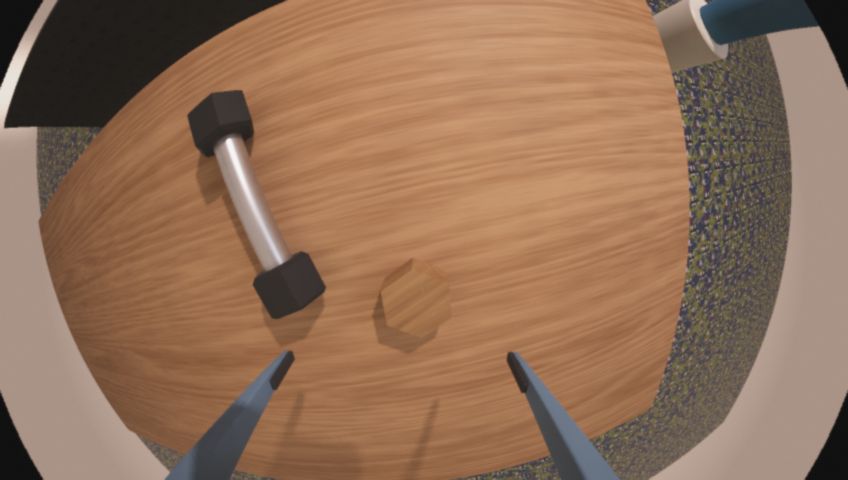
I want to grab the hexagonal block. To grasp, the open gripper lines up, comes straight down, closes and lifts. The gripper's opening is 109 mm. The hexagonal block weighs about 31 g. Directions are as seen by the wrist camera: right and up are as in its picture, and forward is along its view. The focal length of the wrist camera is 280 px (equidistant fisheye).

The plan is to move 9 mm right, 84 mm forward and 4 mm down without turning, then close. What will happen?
A finger catches its edge, and pushes it aside.

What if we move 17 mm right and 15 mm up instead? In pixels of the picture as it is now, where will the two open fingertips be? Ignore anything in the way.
(321, 330) and (539, 325)

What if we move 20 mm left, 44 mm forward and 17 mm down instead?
(297, 350) and (456, 354)

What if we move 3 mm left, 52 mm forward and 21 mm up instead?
(320, 296) and (482, 296)

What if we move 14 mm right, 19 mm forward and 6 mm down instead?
(330, 354) and (519, 350)
